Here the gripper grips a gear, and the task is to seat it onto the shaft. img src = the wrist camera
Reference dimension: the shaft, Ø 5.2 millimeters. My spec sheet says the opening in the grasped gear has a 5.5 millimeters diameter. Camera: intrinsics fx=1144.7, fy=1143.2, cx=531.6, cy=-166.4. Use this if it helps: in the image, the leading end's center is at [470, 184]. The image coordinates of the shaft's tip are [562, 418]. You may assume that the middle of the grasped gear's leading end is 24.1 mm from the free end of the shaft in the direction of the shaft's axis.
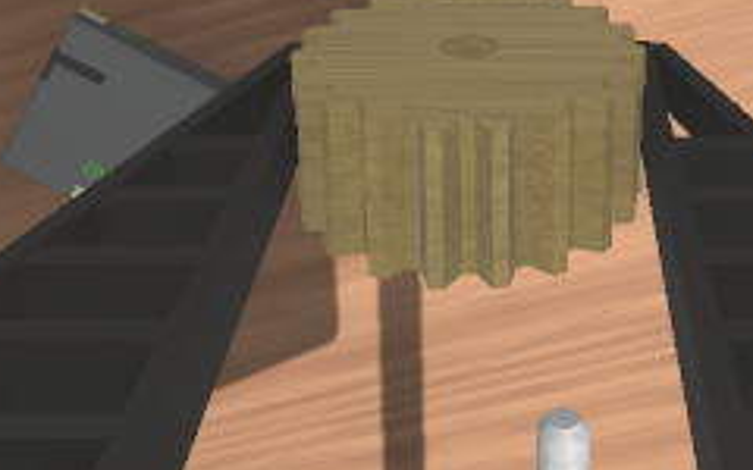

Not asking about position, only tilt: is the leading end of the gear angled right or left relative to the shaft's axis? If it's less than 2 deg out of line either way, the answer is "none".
none
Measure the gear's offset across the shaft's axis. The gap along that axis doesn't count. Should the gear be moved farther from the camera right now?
No
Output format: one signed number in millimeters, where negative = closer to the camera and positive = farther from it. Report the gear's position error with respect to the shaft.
1
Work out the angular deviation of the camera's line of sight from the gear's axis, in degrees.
59
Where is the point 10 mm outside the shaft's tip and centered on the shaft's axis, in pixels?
[563, 326]
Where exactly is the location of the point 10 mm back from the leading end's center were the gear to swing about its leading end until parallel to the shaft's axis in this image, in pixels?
[469, 85]
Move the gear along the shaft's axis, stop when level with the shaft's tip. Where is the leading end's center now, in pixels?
[473, 411]
